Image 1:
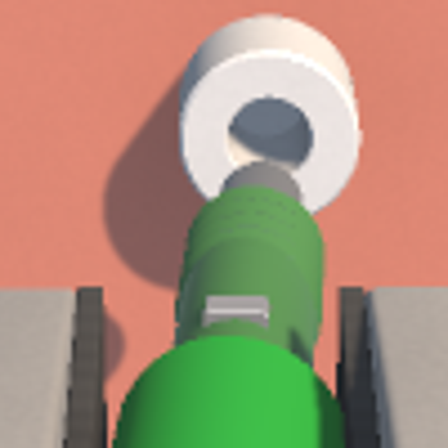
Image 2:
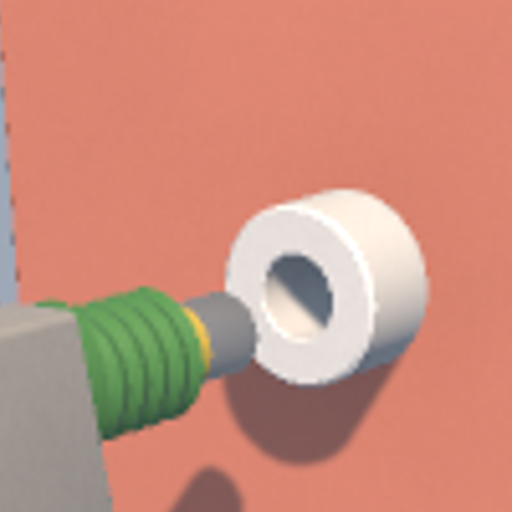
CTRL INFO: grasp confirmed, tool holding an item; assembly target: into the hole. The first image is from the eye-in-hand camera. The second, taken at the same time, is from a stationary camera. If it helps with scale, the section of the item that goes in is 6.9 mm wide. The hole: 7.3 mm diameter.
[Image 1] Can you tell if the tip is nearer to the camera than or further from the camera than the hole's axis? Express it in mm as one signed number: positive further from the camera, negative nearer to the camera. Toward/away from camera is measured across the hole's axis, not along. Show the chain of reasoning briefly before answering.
Image 1: tip at (261, 199), hole at (269, 140)
Image 2: tip at (227, 331), hole at (296, 297)
Let g be the gap along the axis, d the offset away from image 1's camera, and s the offset to the right in image 1
s ≈ -0.9 mm
In image 1 it looks 4.6 mm out along the axis: 0.41 g + 0.91 d + 0.01 s = 4.6
In image 2 it looks 6.3 mm out along the axis: 0.62 g + 0.23 d - 0.75 s = 6.3
Solving: g = 8.6 mm, d = 1.2 mm
So: 1.2
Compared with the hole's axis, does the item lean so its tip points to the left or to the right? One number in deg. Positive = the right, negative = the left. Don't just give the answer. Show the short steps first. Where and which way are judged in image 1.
Tip at (261, 199)
30 mm back along its center line: (237, 402)
If it were straight, that would be at (271, 399)
The difference has a component of 33.7 px to the left
At about 14.5 px/mm, that's 33.7 / 14.5 = 2.3 mm
Its back end leans asin(2.3 / 30) = 4° that way, so its tip points to the right
So: 4
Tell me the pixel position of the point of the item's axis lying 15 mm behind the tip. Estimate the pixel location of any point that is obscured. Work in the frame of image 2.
(101, 370)
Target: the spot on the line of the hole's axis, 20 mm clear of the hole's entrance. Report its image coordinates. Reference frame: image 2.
(147, 346)
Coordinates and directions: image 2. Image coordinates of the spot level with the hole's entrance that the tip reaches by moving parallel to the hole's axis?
(288, 311)
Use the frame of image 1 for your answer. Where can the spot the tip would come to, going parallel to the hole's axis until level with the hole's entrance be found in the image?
(259, 154)
